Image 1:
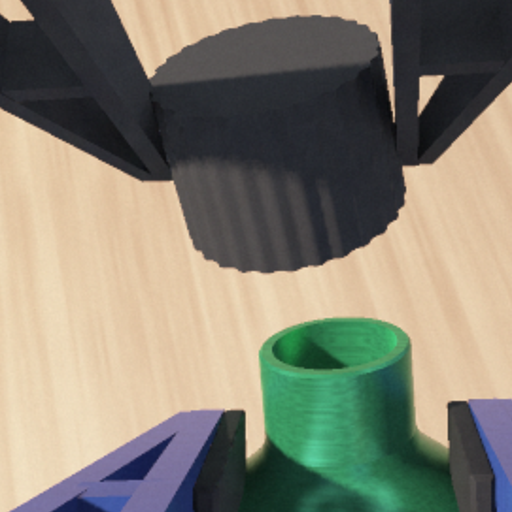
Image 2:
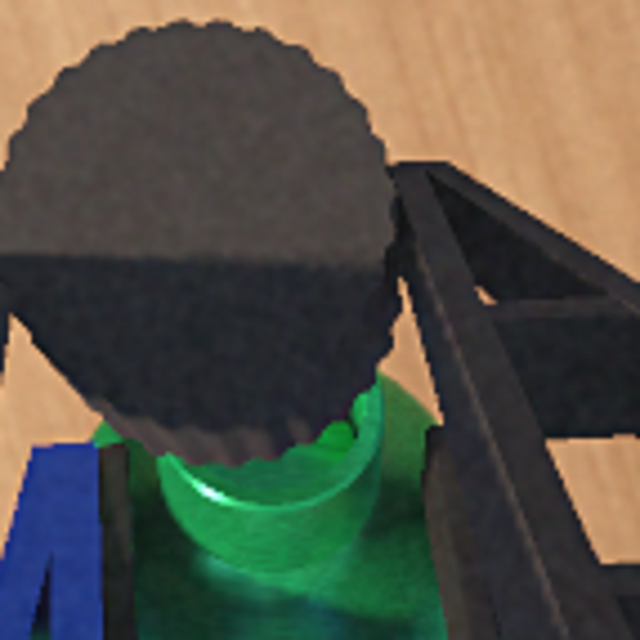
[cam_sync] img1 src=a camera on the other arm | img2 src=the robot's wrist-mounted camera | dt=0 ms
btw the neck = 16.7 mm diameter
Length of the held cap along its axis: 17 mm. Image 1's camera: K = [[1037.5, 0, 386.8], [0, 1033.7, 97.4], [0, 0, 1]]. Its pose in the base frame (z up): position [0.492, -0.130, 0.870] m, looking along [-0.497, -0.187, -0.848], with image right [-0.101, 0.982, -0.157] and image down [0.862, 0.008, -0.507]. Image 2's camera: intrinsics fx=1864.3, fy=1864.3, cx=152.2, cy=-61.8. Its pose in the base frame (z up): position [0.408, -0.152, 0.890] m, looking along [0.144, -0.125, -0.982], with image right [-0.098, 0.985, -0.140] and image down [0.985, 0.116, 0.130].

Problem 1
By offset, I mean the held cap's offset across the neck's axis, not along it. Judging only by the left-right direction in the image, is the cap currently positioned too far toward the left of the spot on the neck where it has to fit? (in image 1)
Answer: Yes
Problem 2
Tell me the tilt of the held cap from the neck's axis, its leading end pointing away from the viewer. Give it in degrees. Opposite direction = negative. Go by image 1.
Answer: 17
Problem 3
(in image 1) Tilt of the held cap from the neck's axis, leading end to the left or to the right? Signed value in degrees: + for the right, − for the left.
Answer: 7
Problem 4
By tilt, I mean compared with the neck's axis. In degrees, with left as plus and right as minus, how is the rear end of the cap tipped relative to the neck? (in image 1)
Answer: +7°
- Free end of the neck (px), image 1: (334, 343)
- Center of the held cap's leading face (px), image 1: (297, 207)
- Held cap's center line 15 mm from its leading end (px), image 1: (269, 82)
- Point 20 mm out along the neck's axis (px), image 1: (321, 165)
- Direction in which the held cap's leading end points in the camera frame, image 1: [0.16, 0.89, 0.44]
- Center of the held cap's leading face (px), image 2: (223, 284)
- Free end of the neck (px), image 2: (268, 400)
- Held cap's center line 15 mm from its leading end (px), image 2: (194, 219)
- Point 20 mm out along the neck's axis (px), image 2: (266, 245)
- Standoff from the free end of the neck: 15.6 mm
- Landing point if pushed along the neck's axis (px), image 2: (228, 402)
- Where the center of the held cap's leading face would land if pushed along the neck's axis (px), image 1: (308, 345)
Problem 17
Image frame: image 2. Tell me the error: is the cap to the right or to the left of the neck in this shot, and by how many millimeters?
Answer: To the left, 2.9 millimeters
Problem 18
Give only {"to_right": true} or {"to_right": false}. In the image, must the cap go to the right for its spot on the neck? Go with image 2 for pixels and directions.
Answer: {"to_right": true}
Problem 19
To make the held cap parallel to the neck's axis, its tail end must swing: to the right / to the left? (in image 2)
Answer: Right
